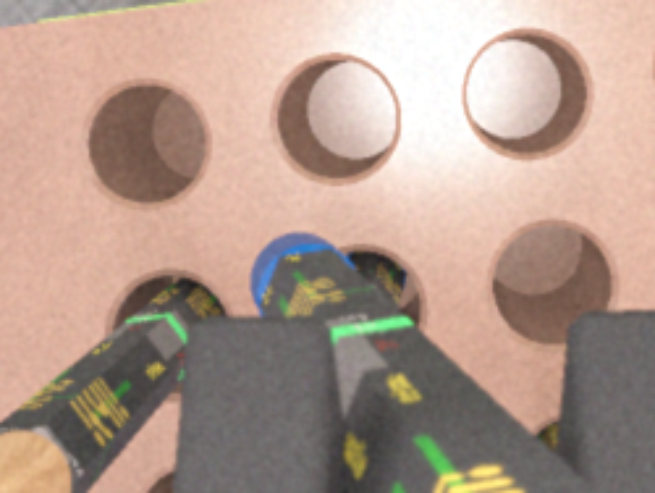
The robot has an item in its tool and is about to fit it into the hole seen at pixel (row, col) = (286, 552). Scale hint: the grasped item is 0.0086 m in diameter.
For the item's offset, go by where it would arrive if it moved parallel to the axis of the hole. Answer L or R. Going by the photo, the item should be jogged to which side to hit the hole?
R
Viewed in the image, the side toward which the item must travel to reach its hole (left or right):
Right
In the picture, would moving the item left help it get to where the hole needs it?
No
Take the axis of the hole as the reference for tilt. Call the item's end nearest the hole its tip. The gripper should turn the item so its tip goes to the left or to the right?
So the tip goes to the right.
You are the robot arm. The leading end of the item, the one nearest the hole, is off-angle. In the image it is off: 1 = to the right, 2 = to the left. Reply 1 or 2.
2
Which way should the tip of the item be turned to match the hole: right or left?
Right
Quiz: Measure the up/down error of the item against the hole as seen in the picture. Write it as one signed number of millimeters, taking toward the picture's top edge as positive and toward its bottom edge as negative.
+5 mm
